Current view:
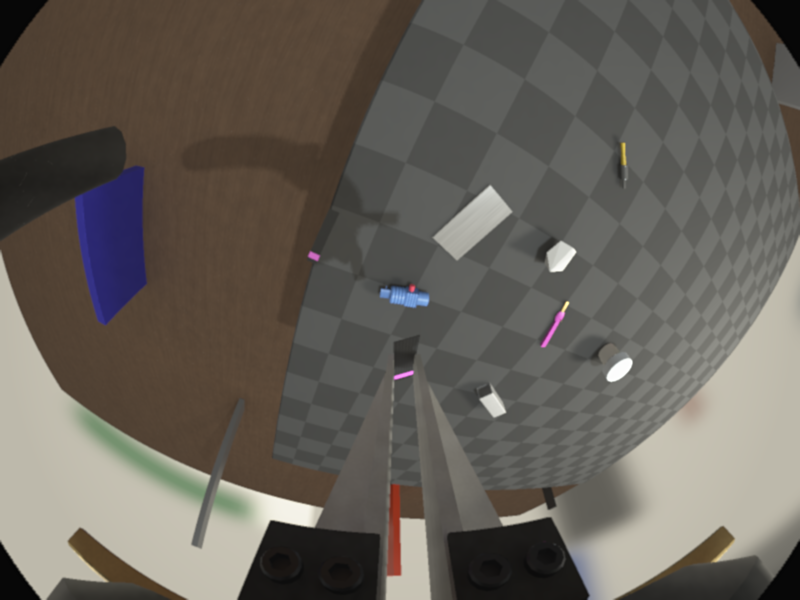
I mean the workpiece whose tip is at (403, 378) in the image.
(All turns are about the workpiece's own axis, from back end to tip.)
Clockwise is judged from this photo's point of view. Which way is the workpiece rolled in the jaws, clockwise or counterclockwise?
counterclockwise
